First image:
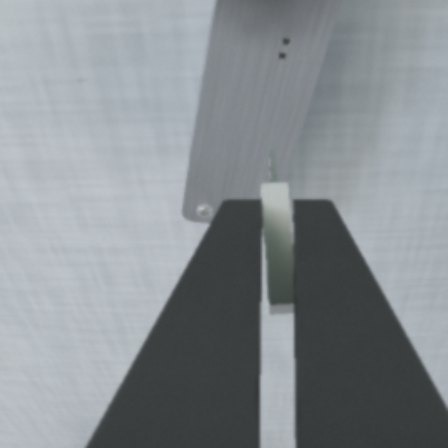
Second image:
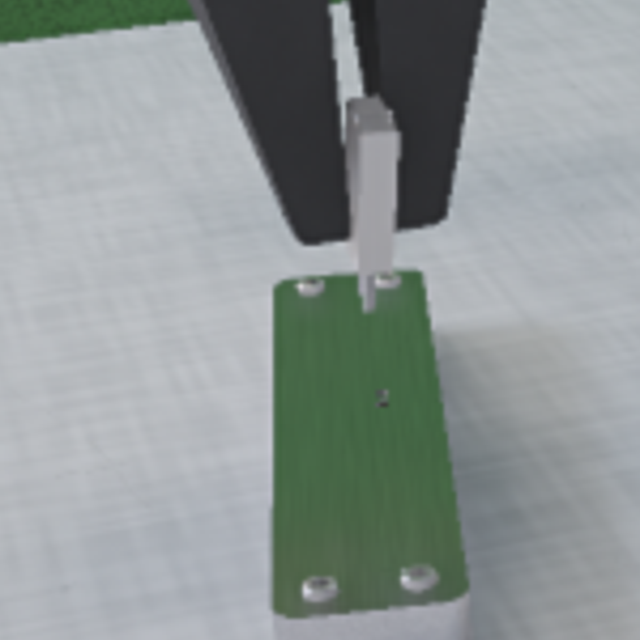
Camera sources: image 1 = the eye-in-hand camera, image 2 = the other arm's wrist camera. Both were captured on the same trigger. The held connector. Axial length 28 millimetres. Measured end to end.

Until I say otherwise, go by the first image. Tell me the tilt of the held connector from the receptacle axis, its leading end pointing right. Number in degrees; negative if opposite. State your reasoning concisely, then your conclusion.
Leading end at (272, 155)
20 mm back along its center line: (279, 262)
If it were straight, that would be at (273, 247)
The difference has a component of 4.9 px right
At about 6.08 px/mm, that's 4.9 / 6.08 = 0.8 mm
Its rear end leans asin(0.8 / 20) = 2° that way, so its leading end points left
Answer: -2
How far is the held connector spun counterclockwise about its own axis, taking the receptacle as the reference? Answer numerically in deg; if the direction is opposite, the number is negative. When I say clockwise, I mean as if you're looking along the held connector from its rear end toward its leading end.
11
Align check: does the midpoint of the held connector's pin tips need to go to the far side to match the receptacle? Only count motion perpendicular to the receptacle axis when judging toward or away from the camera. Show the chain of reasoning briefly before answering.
The first image: leading end at (272, 155), receptacle at (284, 49)
The second image: leading end at (365, 299), receptacle at (381, 398)
Let g be the gap along the axis, d the offset away from the first image's camera, and s the offset to the right in the first image
s ≈ -2.8 mm
In the first image it looks 18.8 mm out along the axis: 0.64 g + 0.77 d + 0.01 s = 18.8
In the second image it looks 12.7 mm out along the axis: 0.91 g - 0.41 d + 0.09 s = 12.7
Solving: g = 18.4 mm, d = 9.2 mm
Answer: No
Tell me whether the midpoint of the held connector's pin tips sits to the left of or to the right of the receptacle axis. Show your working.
Leading end at (272, 155), receptacle at (284, 49)
Gap along the axis ≈ 18.4 mm
Pushed straight in, it lands at (271, 86)
Its miss has a component of 14.5 px left
Scale that way ≈ 5.19 px/mm
Offset = 14.5 / 5.19 = 2.8 mm
Answer: Left
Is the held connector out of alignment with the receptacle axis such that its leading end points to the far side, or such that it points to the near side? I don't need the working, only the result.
Near side
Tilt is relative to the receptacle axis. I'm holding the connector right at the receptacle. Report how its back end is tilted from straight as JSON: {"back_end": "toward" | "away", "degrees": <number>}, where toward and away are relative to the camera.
{"back_end": "away", "degrees": 17}
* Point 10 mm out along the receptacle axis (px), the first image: (285, 85)
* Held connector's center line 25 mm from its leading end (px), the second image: (371, 136)
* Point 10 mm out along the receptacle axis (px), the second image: (375, 330)
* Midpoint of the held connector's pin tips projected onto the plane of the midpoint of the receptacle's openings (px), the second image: (378, 430)
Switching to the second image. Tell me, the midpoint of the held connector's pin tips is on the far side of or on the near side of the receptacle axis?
Near side
